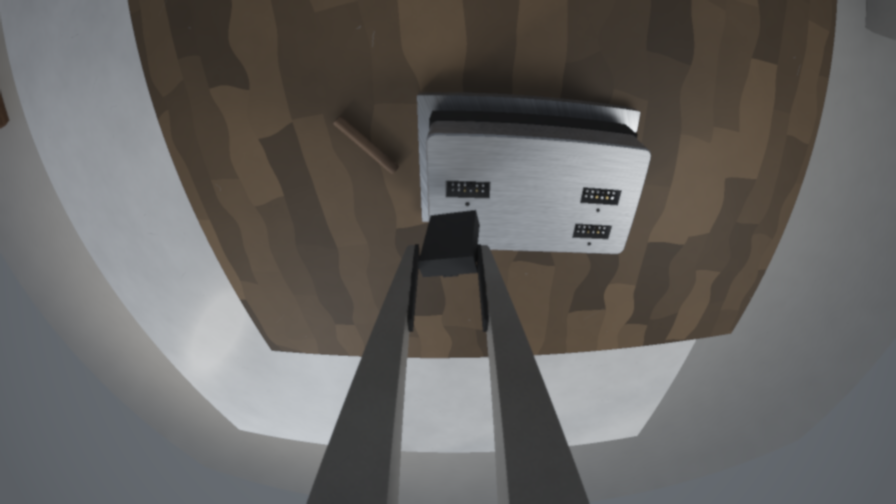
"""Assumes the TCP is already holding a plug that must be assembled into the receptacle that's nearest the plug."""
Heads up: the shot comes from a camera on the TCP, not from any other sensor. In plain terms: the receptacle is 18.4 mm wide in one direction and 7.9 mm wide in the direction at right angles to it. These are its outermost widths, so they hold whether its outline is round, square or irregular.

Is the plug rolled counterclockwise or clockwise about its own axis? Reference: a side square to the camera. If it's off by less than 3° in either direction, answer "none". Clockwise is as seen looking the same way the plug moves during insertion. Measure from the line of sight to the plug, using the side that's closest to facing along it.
Counterclockwise
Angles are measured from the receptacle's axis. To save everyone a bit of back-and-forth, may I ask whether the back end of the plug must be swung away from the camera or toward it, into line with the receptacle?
Toward
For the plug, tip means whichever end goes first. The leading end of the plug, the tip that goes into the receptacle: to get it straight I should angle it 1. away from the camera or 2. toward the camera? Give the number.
1
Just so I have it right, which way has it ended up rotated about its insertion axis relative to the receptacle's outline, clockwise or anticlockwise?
Anticlockwise
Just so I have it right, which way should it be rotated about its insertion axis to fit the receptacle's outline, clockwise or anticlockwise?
Clockwise
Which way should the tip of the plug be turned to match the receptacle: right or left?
Left
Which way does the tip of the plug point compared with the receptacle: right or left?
Right
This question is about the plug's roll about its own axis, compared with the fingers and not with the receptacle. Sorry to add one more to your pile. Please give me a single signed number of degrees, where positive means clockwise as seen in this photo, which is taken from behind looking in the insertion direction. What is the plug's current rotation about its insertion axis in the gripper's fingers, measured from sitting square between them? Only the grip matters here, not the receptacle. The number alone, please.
-14
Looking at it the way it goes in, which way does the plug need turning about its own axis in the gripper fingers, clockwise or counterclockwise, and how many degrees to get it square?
14° clockwise
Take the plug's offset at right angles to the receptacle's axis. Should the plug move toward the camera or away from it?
toward
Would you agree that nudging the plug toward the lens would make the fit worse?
No
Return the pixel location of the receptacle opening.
(467, 189)
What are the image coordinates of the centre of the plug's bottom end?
(455, 219)
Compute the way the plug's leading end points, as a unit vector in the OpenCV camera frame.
[0.13, -0.70, 0.71]
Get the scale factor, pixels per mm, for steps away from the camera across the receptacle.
2.2
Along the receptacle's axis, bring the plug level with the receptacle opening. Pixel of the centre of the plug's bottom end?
(456, 201)
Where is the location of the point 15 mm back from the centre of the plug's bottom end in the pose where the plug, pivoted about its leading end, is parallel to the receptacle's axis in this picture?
(453, 242)
